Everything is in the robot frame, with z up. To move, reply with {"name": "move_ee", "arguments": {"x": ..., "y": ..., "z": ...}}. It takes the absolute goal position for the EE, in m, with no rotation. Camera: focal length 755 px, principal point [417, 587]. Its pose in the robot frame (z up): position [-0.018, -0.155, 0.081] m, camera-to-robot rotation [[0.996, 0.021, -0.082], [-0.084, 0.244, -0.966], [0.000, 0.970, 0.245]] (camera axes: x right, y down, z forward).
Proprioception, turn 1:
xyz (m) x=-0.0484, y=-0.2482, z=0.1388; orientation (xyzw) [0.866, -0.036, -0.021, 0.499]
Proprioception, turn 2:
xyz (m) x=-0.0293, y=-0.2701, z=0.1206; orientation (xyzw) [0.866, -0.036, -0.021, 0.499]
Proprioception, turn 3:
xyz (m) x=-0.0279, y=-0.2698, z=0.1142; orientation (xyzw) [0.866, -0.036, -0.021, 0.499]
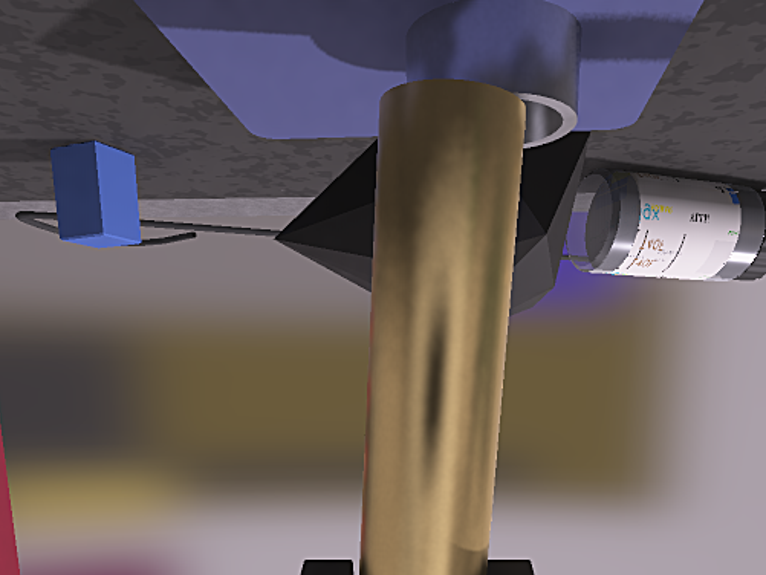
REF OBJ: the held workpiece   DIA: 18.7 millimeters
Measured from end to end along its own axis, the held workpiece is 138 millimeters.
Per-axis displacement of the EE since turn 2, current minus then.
x=0.0014, y=0.0003, z=-0.0064
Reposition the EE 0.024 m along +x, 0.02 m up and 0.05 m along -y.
{"name": "move_ee", "arguments": {"x": -0.0039, "y": -0.3198, "z": 0.1342}}
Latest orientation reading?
[0.866, -0.036, -0.021, 0.499]
